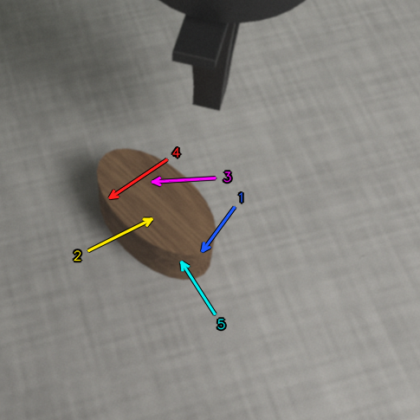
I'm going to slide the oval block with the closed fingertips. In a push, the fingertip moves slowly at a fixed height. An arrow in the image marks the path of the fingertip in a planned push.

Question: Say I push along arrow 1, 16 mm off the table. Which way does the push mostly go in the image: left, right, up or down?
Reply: down

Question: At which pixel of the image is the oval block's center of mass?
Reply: [154, 213]

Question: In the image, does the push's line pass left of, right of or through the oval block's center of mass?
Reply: Right of it

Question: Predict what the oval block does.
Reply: It slides, and turns clockwise by about 25° (seen from above).
